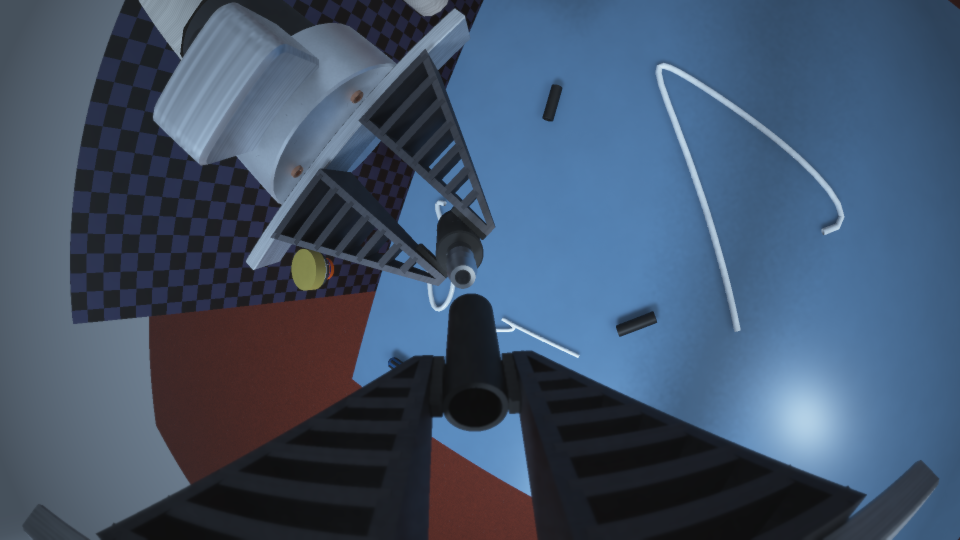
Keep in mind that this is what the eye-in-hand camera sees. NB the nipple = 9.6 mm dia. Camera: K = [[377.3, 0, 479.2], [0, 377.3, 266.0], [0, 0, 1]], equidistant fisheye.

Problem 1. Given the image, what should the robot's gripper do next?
Swing the held hose's back end 3° right, pivoting on its leading end. Shift the held hose 1 mm left and 7 mm to the near side. Then push it straight on.

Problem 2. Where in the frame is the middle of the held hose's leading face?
(470, 313)

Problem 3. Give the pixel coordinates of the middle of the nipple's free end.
(462, 277)

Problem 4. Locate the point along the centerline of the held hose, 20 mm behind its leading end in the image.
(472, 351)

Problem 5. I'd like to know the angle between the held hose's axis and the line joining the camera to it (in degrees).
27

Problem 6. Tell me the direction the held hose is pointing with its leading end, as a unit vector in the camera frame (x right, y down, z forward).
[-0.04, -0.33, 0.94]

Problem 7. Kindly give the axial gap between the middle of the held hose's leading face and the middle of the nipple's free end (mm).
11

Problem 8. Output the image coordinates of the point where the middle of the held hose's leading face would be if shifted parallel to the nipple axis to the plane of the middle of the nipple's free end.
(468, 296)

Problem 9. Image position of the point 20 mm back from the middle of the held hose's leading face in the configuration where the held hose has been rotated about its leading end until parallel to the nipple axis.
(477, 351)
